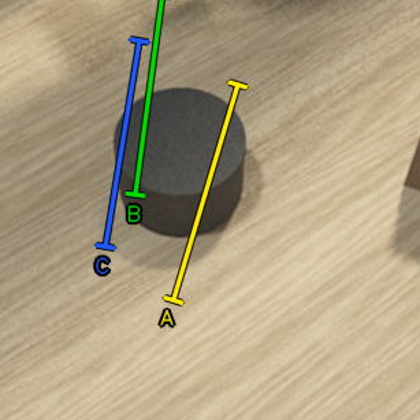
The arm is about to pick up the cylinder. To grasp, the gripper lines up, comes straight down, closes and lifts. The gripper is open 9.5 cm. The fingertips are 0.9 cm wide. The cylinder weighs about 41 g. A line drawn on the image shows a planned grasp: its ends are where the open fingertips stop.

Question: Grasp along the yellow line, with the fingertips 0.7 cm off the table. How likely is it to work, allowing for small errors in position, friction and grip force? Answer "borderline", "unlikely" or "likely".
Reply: likely
